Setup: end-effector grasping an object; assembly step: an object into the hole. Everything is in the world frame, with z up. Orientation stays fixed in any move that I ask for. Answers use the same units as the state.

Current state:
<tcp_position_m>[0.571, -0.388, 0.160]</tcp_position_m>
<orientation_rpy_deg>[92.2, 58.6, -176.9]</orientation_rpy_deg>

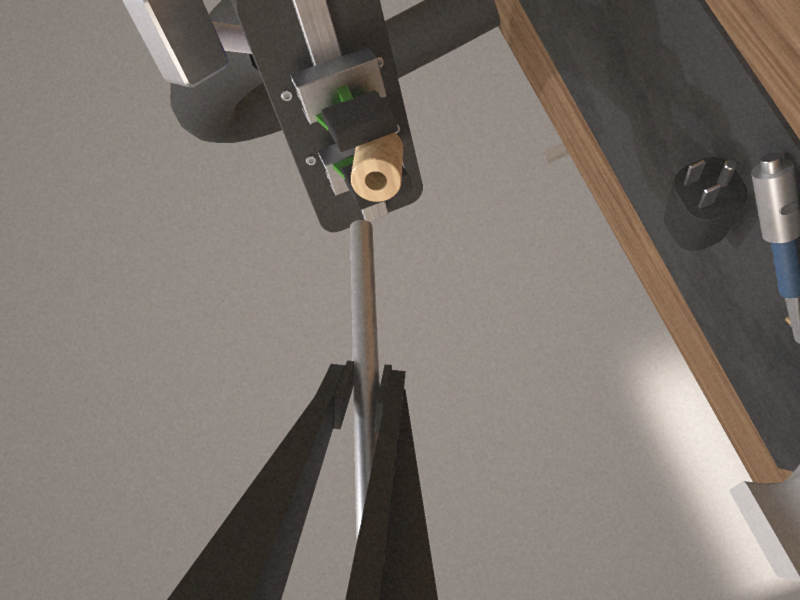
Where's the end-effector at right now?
[0.571, -0.388, 0.160]
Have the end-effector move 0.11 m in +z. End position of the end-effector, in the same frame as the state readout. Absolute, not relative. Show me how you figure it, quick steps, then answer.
Now at [0.571, -0.388, 0.160]
Move by [0.000, 0.000, 0.110]
x: 0.571 + 0.000 = 0.571
y: -0.388 + 0.000 = -0.388
z: 0.160 + 0.110 = 0.270
Final answer: [0.571, -0.388, 0.270]
